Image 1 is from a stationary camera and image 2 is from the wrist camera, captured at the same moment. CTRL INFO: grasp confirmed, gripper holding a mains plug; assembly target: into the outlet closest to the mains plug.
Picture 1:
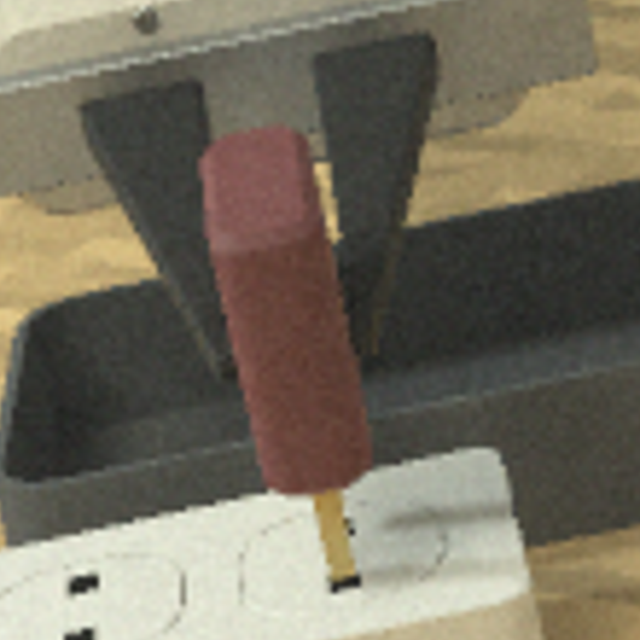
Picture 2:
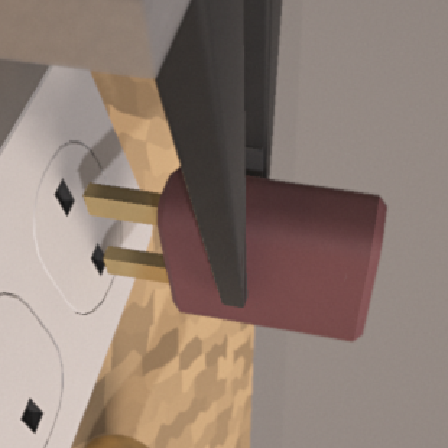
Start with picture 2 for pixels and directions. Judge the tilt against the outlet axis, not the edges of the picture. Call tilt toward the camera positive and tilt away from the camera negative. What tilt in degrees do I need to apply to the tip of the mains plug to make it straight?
-6.9°

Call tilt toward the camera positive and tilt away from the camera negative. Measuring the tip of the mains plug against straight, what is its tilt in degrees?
+6.9°

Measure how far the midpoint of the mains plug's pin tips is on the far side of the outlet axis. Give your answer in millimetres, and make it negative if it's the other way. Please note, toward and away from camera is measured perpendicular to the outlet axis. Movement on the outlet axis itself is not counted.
0

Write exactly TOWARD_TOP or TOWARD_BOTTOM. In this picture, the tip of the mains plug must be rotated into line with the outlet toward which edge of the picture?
TOWARD_BOTTOM

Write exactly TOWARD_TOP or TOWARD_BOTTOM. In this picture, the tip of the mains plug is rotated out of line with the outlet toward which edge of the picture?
TOWARD_TOP
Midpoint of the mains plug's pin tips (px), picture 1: (337, 533)
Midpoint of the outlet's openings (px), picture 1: (340, 554)
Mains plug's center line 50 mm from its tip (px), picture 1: (274, 257)
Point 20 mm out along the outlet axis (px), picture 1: (314, 438)
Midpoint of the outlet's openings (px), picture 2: (83, 230)
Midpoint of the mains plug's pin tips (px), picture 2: (97, 230)
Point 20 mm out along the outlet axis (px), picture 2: (164, 235)
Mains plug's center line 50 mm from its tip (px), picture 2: (312, 265)
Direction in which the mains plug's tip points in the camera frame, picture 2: [-0.98, -0.16, 0.11]
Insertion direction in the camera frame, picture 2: [-0.97, -0.08, 0.24]
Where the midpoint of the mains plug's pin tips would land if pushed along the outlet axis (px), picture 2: (83, 229)
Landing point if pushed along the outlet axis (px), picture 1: (342, 554)

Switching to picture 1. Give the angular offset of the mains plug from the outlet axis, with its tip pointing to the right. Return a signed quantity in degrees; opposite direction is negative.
0.1
